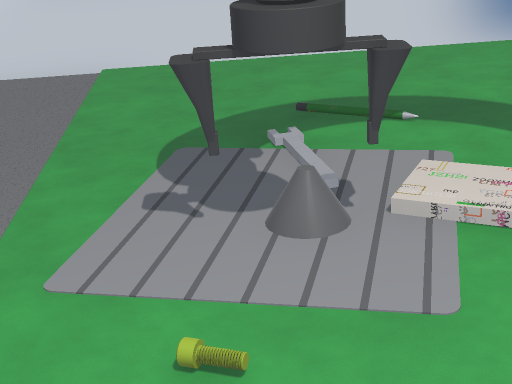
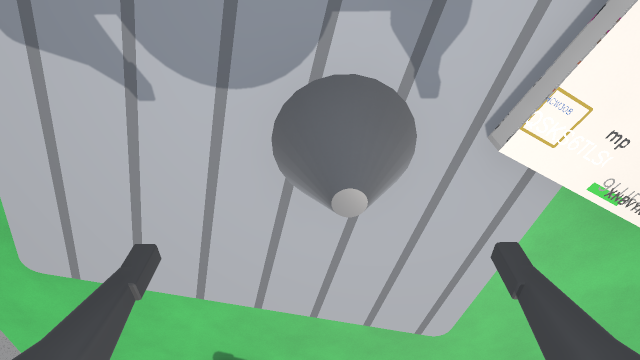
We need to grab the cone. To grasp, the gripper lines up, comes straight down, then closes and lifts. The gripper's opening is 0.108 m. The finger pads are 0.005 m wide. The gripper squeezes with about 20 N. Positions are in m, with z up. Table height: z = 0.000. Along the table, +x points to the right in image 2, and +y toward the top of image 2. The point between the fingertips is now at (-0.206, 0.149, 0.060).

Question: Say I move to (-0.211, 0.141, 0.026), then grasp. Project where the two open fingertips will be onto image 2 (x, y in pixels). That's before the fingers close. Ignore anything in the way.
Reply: (184, 205) and (443, 204)

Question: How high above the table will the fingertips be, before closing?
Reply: 0.026 m

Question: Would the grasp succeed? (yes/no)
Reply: no
